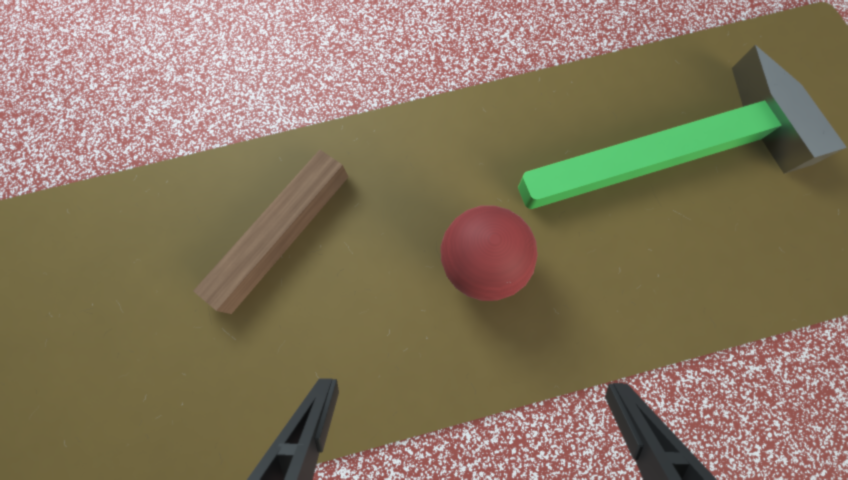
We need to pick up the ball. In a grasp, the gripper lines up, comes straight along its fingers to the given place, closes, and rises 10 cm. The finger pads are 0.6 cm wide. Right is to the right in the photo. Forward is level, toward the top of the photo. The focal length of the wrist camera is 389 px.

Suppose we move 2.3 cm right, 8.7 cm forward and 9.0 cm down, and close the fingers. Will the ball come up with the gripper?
No.

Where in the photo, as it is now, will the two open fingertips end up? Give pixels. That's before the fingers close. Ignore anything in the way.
[424, 216] and [561, 216]

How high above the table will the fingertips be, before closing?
4.1 cm
